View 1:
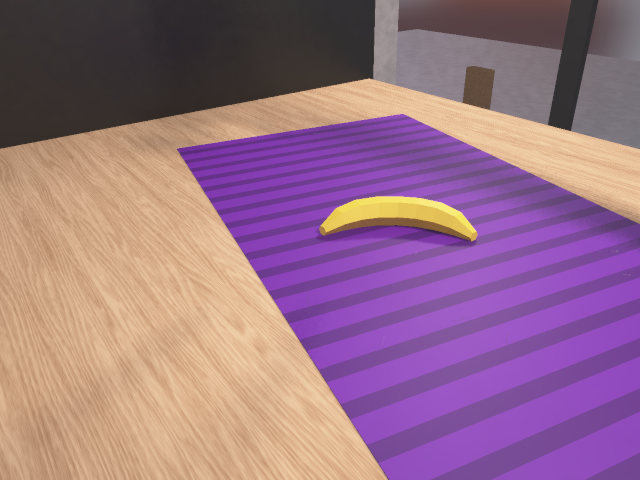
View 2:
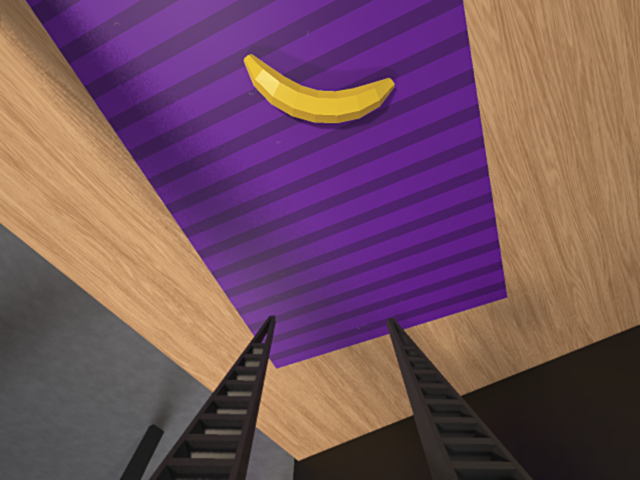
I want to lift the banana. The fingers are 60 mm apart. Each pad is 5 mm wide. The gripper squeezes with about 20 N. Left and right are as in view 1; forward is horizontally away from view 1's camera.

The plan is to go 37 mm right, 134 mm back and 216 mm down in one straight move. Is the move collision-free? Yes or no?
No
